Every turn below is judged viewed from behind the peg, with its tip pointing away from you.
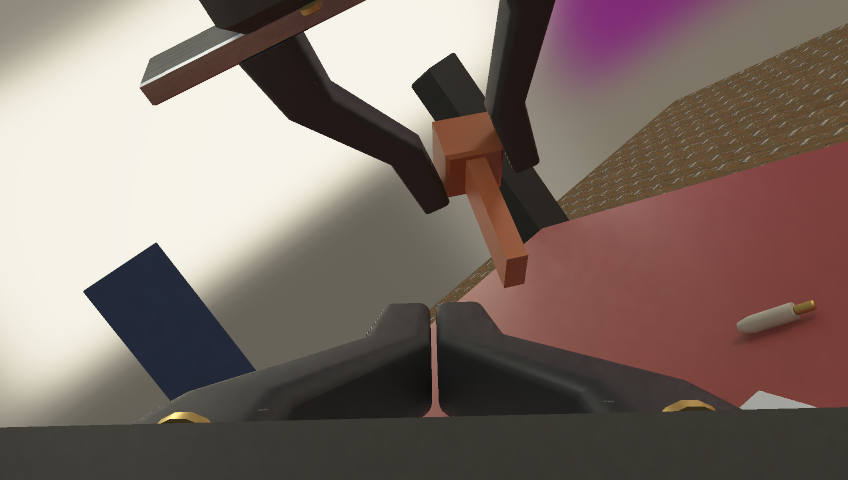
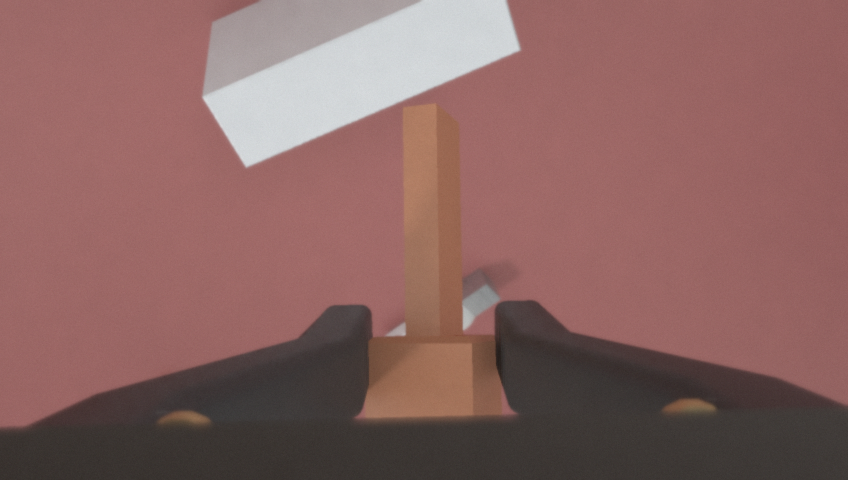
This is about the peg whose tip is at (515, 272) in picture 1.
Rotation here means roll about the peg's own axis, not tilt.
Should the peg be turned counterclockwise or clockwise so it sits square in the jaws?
Clockwise
